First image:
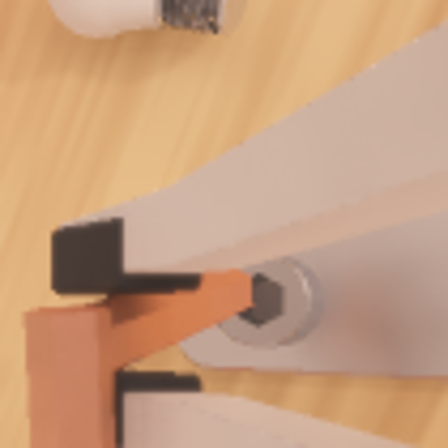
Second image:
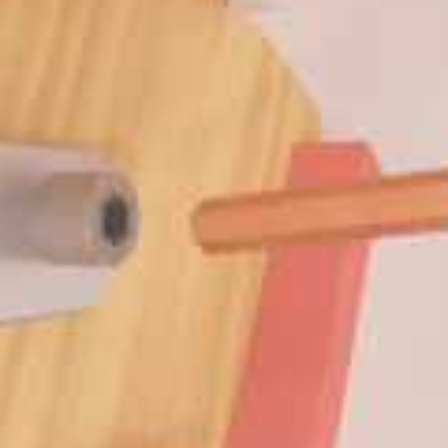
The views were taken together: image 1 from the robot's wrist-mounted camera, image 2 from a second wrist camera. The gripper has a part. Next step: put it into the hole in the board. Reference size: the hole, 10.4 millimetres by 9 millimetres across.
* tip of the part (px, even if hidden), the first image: [227, 290]
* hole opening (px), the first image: [258, 300]
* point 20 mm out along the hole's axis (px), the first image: [228, 297]
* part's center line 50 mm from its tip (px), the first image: [145, 322]
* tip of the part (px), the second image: [202, 228]
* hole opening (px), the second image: [115, 219]
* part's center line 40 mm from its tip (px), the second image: [416, 203]
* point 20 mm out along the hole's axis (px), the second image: [212, 221]
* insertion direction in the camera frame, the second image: [-0.91, 0.00, 0.41]
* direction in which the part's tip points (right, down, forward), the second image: [-0.88, 0.12, 0.45]
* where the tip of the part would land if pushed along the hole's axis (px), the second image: [118, 226]
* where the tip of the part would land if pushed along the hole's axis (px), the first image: [253, 293]
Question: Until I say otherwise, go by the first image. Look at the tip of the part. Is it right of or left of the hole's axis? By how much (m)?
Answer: left, 0.0008 m
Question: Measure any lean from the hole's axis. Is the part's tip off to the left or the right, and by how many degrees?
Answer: The left, 3°
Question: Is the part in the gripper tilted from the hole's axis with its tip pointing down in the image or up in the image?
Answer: up
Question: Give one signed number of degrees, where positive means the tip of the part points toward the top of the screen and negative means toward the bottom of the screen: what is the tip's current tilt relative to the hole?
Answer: 7
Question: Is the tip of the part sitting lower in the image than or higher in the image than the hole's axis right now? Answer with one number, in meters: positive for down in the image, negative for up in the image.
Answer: -0.0013
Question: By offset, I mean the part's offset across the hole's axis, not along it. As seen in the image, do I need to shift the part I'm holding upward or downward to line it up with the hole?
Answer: downward
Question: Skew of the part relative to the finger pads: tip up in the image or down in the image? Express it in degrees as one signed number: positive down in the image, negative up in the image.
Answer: -7
